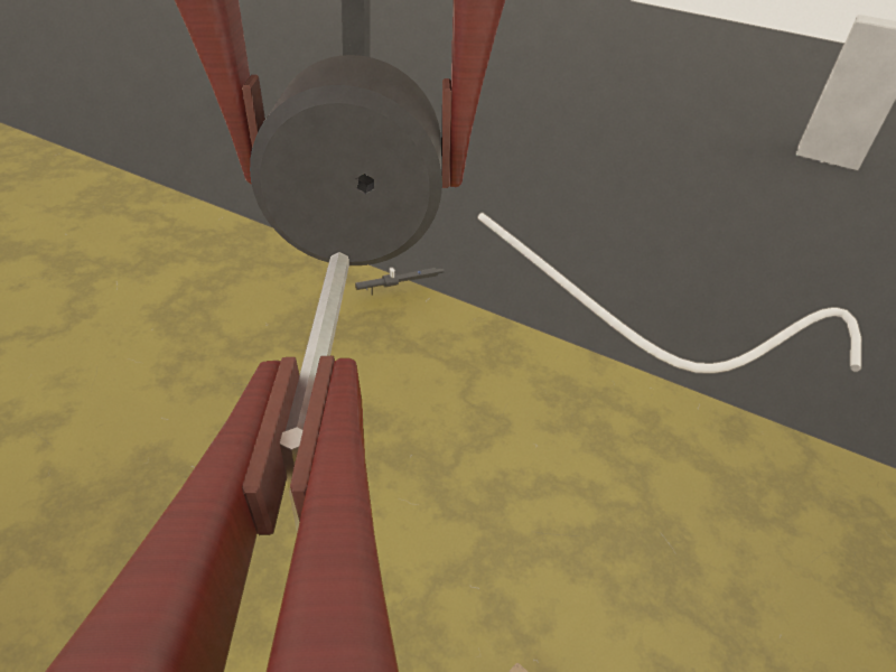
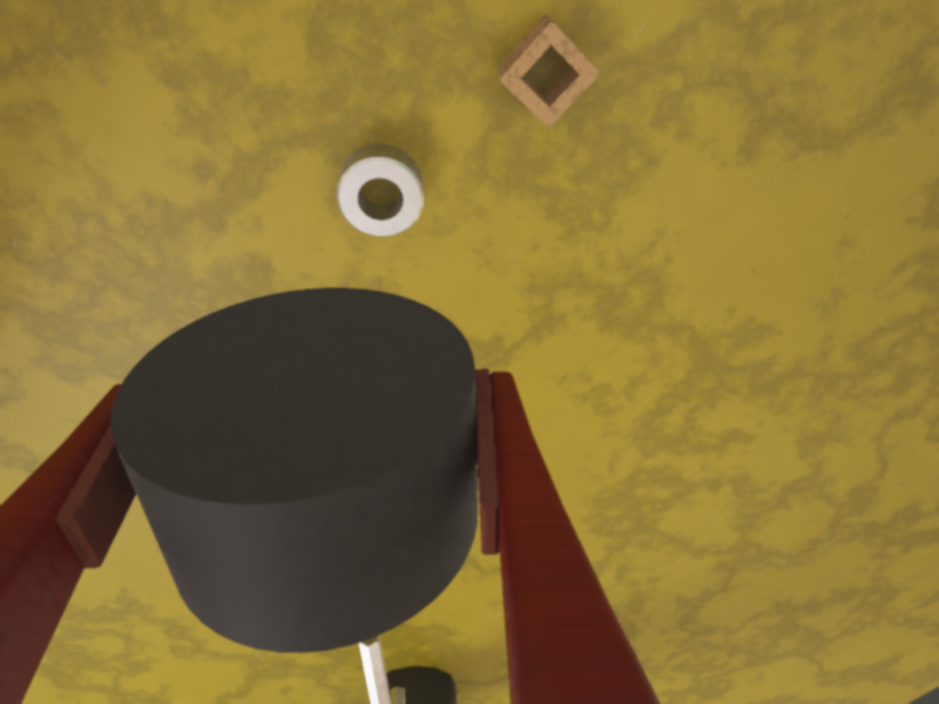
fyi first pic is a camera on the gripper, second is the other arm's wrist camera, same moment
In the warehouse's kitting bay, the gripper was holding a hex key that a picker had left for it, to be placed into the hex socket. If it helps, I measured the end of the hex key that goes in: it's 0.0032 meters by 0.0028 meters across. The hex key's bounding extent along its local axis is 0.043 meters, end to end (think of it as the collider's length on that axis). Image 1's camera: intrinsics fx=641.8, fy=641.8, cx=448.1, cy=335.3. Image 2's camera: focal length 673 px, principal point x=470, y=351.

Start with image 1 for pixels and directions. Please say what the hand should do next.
Move the hex key 1 mm right and 2 mm to the near side. Then push it straight in.
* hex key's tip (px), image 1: x=340, y=260
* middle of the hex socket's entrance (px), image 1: x=365, y=184
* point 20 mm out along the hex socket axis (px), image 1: x=354, y=232
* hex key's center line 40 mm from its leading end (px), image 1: x=297, y=440
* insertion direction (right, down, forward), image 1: [-0.02, -0.60, 0.80]
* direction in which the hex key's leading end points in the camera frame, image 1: [-0.02, -0.60, 0.80]
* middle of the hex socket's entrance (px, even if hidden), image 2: x=360, y=532
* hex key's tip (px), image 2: x=369, y=637
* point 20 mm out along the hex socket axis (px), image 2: x=376, y=626
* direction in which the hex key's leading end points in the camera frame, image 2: [-0.02, -0.82, -0.57]
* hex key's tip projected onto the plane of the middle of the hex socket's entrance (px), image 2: x=347, y=520
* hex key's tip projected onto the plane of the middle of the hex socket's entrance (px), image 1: x=355, y=193
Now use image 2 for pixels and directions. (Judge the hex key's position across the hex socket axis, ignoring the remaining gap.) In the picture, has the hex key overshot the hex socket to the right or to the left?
It has overshot to the left.
